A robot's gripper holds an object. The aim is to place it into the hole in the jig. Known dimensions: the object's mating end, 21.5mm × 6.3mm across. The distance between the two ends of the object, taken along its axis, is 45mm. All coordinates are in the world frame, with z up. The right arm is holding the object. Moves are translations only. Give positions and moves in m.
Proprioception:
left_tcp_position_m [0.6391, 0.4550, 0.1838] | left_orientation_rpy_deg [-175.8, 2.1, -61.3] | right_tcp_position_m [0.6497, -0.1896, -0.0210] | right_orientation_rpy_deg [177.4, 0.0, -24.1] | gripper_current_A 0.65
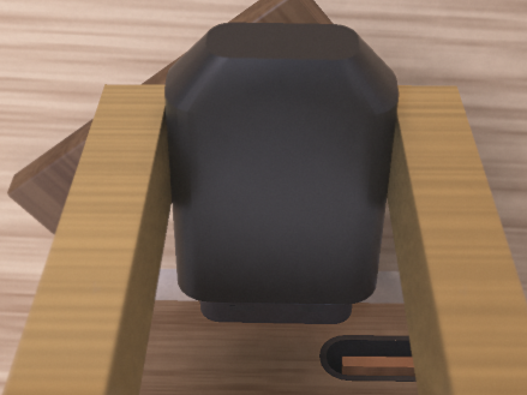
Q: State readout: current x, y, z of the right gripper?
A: [0.6497, -0.1896, -0.0210]
